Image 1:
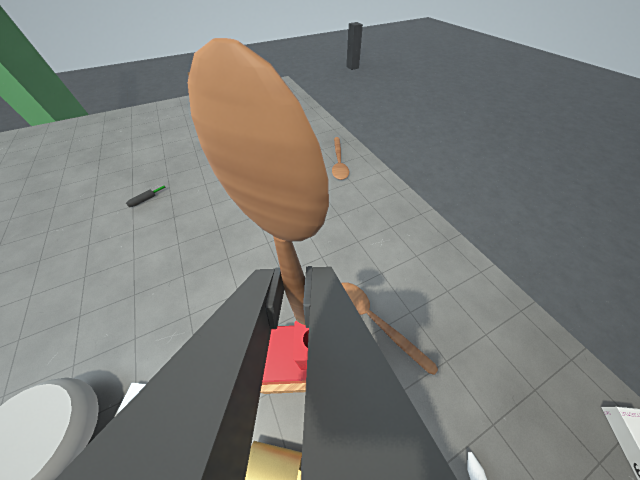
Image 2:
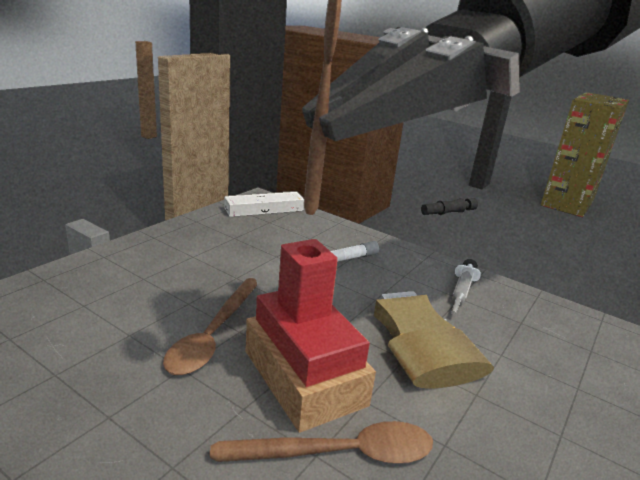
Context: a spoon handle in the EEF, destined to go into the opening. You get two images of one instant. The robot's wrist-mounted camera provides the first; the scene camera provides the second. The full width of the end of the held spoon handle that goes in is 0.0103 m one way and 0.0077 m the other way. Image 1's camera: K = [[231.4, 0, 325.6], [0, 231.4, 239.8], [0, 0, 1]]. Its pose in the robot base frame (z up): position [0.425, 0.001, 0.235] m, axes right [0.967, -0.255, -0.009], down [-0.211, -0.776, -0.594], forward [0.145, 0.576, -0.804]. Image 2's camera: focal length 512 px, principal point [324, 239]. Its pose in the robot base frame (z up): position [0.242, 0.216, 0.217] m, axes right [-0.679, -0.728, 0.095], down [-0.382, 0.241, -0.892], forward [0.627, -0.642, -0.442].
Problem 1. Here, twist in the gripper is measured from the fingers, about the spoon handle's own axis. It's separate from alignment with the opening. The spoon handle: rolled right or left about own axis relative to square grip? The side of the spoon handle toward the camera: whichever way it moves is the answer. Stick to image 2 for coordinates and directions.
Left

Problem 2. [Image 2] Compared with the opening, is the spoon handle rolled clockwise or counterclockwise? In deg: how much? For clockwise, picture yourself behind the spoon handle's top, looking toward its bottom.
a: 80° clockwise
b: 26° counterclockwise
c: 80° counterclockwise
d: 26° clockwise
d

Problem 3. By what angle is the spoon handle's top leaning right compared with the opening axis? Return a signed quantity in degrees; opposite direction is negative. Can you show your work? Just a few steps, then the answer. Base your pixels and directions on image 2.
Bottom at [310, 212]
50 mm back along its center line: [320, 118]
If it were straight, that would be at [318, 118]
The difference has a component of 2.5 px right
At about 2.05 px/mm, that's 2.5 / 2.05 = 1.2 mm
Its top leans asin(1.2 / 50) = 1° that way, so its bottom points left
Final answer: +1

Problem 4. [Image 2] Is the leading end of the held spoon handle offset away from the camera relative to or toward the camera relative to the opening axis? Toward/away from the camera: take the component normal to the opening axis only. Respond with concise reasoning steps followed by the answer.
Image 2: bottom at [310, 212], opening at [309, 251]
Image 1: bottom at [305, 319], opening at [314, 338]
Let g be the gap along the axis, d the offset away from image 2's camera, and s the offset to the right in image 2
s ≈ -1.4 mm
In image 2 it looks 20.6 mm out along the axis: 0.89 g + 0.46 d = 20.6
In image 1 it looks 10.6 mm out along the axis: 0.24 g - 0.65 d - 0.72 s = 10.6
Solving: g = 25.8 mm, d = -5.2 mm
Final answer: Toward
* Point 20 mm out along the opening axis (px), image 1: [313, 329]
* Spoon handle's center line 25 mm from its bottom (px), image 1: [300, 302]
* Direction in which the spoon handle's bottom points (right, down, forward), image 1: [0.01, 0.57, 0.82]
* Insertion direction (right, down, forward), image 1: [0.01, 0.59, 0.80]
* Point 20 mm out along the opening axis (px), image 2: [311, 219]
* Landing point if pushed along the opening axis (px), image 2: [306, 255]
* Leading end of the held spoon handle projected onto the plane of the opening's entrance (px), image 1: [308, 332]

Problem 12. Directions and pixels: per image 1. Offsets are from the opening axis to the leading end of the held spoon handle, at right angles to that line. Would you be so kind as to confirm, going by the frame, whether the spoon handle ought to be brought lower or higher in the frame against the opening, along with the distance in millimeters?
Lower, 3.7 mm

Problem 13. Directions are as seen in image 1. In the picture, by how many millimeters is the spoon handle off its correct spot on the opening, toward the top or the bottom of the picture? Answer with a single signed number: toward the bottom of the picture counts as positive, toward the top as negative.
-3.7 mm
